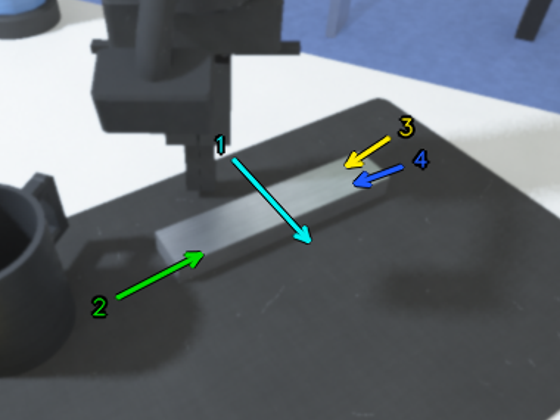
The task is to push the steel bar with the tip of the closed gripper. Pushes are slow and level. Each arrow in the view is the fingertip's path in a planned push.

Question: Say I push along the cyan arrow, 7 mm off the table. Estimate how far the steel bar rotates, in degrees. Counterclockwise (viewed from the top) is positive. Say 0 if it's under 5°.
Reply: -30
